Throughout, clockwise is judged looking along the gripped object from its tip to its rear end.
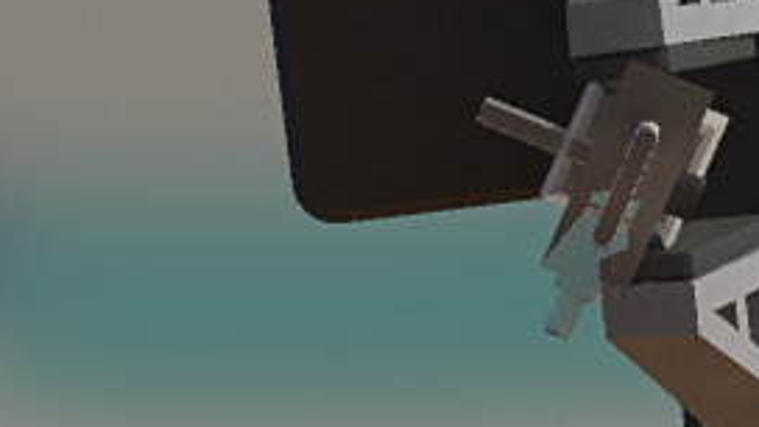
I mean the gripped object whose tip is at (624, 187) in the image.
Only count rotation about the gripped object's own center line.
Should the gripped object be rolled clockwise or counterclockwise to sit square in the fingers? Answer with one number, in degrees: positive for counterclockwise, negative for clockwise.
29.9
